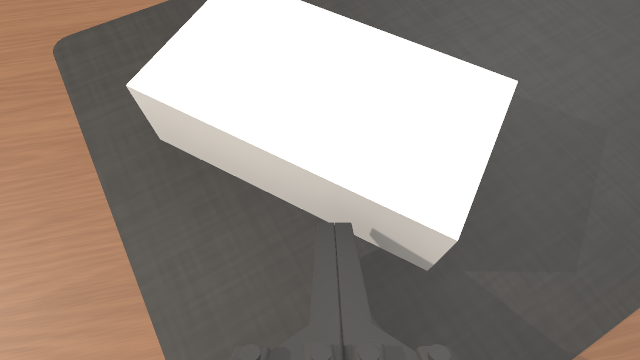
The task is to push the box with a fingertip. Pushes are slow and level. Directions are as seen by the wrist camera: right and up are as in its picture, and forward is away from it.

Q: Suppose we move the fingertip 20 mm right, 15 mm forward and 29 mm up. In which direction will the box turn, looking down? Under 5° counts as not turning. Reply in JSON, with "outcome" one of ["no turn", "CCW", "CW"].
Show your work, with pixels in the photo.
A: The push goes from [333, 247] to [383, 167].
In the photo, it goes mostly up.
The center of mass is at [323, 112]. Projected to the push's height, it's at [322, 121].
The push's line passes right of the center of mass.
Pushing up, right of the center of mass, turns it counterclockwise.
Answer: {"outcome": "CCW"}
